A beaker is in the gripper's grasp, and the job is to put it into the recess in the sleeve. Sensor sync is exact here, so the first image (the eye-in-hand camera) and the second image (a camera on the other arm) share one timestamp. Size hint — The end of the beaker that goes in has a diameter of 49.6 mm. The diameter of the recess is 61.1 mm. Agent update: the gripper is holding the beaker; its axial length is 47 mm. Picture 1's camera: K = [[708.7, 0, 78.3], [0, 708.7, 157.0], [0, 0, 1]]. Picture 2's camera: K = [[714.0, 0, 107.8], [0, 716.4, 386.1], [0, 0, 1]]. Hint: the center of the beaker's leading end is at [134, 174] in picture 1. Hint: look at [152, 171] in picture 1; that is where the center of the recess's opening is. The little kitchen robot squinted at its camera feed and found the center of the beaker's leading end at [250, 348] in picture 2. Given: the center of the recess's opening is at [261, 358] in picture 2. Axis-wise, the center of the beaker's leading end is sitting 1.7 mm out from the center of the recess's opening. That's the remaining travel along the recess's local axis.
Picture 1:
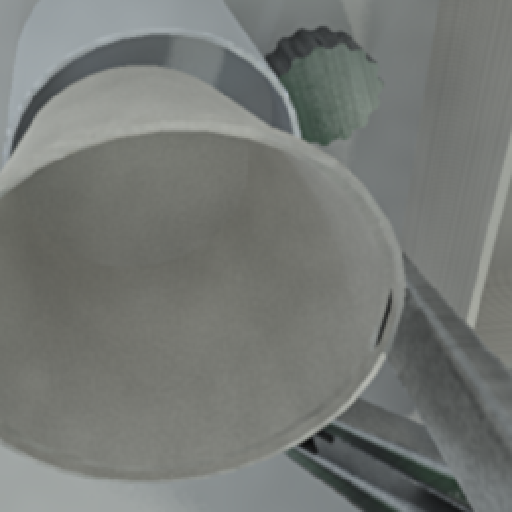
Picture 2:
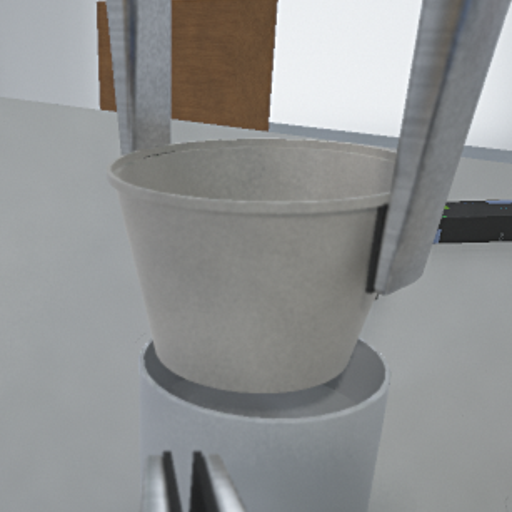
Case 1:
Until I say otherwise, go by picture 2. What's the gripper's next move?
It's lined up and straight, so guide it straight in.
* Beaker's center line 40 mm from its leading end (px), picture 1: [159, 302]
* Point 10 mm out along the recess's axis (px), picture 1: [158, 196]
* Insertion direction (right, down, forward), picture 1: [-0.03, -0.49, 0.87]
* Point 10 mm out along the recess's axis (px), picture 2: [263, 323]
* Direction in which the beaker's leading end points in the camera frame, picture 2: [0.03, 0.88, 0.47]
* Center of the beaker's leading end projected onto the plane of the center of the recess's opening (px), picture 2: [249, 353]
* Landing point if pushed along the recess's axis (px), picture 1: [133, 170]
